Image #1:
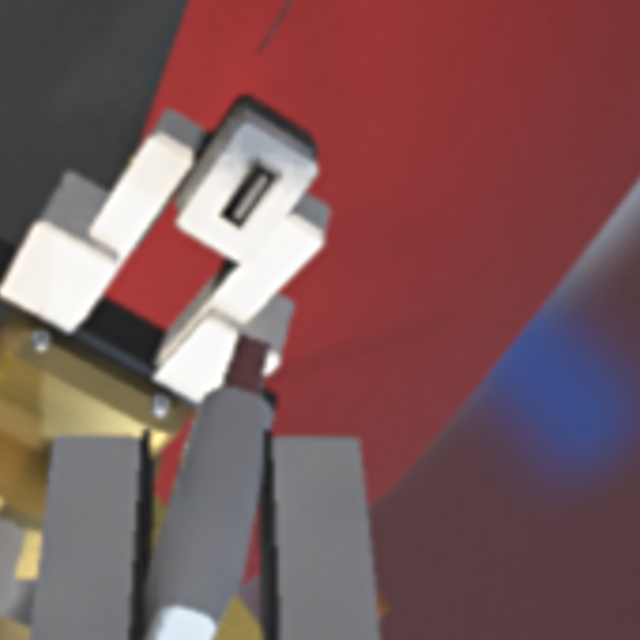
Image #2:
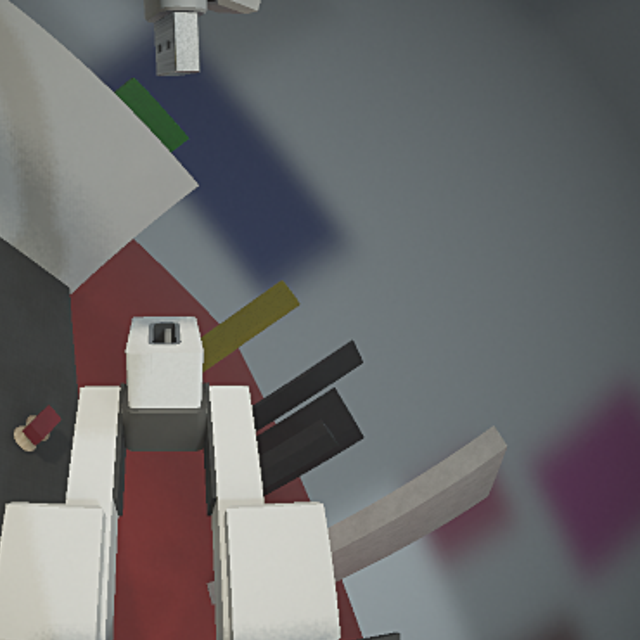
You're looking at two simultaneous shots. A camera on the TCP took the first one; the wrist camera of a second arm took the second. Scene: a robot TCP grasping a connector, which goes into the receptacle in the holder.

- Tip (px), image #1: [241, 372]
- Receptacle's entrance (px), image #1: [247, 195]
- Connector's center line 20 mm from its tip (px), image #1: [216, 478]
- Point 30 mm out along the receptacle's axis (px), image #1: [249, 250]
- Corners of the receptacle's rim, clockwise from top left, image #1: [254, 160], [278, 175], [240, 230], [216, 215]
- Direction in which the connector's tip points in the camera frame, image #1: [0.19, -0.70, 0.69]
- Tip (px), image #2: [177, 74]
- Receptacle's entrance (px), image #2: [164, 332]
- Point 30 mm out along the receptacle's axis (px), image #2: [163, 200]
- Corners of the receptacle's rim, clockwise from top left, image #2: [153, 323], [174, 323], [176, 343], [152, 343]
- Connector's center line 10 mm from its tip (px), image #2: [175, 26]
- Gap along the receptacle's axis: 5.58 cm
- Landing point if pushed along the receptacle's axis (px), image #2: [177, 344]
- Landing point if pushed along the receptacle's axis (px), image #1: [239, 233]
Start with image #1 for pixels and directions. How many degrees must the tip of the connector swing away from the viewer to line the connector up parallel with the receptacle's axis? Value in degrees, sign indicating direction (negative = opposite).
9
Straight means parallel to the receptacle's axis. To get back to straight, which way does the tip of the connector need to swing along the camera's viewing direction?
Away from the camera
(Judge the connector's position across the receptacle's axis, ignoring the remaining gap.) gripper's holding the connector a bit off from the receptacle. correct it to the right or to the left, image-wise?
to the right
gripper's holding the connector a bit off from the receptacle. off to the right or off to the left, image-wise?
to the left
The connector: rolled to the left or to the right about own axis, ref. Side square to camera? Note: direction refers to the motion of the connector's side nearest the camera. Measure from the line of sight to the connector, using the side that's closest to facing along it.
Right
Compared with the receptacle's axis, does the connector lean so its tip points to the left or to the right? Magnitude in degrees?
Right, 9°
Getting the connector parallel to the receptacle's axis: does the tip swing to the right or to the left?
Left
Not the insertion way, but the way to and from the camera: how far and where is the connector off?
7.4 mm too far from the camera
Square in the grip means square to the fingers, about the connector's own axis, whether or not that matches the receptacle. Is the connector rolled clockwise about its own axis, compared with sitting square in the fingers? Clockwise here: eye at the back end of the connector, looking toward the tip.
Yes
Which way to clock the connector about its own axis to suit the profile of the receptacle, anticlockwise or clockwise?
Clockwise
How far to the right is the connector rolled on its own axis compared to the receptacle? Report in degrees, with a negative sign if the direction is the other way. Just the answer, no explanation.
-16
